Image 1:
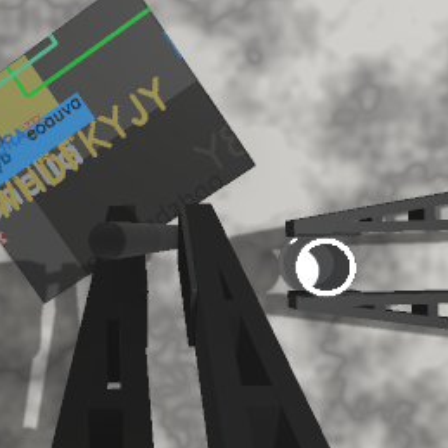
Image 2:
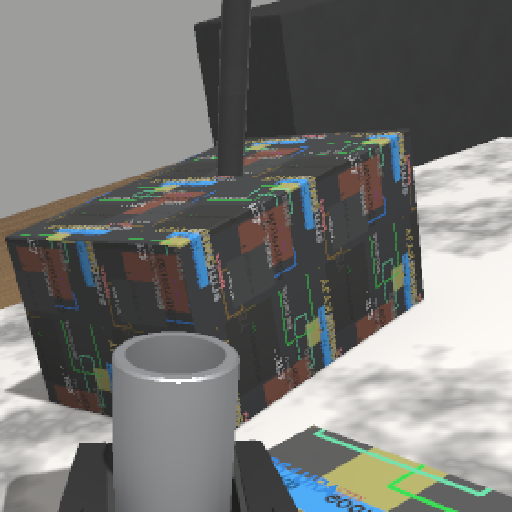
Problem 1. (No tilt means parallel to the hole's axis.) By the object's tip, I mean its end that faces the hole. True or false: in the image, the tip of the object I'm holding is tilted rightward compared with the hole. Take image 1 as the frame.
True
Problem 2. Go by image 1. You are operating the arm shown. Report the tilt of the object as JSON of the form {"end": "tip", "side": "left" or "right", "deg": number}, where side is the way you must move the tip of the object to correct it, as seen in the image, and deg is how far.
{"end": "tip", "side": "left", "deg": 7}
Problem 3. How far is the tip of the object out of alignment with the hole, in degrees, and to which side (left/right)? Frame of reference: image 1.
7 degrees, right
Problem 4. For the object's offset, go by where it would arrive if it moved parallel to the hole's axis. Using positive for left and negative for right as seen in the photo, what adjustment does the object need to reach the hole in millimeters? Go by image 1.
-33.0 mm
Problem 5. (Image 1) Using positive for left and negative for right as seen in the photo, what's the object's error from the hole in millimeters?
+33.0 mm
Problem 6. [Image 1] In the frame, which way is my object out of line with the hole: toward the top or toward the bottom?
top
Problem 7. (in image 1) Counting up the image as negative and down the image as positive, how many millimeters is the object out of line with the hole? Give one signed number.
-9.9 mm
